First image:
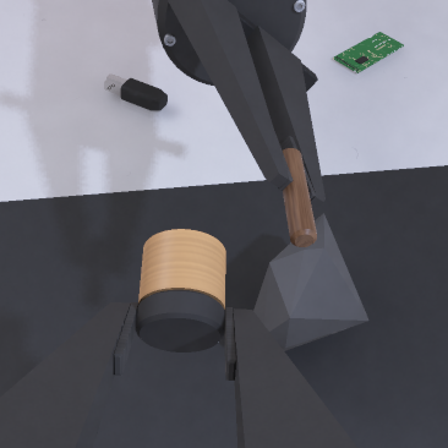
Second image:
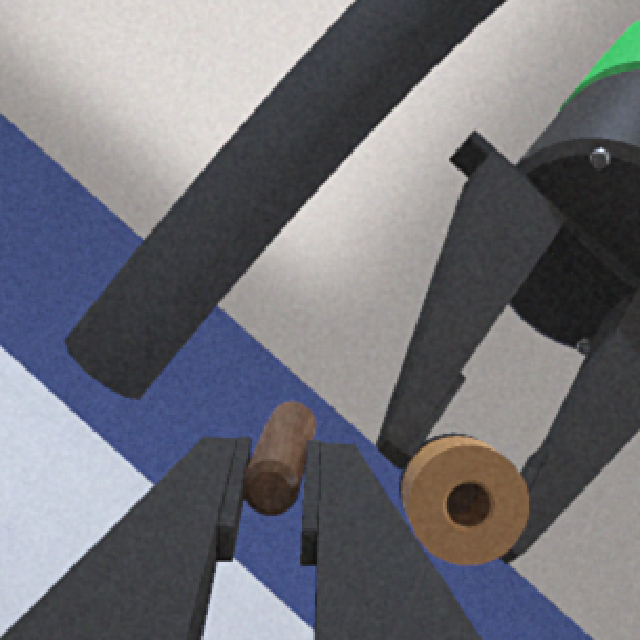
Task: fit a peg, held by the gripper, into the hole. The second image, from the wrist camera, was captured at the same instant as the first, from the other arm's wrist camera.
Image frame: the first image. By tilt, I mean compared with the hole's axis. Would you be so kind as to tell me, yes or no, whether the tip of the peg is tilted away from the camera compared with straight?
No
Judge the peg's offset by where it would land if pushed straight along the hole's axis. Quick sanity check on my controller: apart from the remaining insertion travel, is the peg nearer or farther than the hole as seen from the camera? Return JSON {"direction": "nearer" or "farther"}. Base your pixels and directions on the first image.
{"direction": "farther"}
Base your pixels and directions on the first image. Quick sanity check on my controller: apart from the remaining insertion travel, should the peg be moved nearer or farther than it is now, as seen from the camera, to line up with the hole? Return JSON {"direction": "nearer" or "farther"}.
{"direction": "nearer"}
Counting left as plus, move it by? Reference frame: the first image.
33 mm
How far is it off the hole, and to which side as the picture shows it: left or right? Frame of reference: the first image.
33 mm to the right
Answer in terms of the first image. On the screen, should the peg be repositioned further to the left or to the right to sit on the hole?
It should be repositioned further to the left.
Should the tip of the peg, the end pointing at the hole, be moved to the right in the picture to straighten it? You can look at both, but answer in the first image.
No
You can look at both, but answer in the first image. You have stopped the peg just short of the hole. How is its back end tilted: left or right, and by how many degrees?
Left, 4°
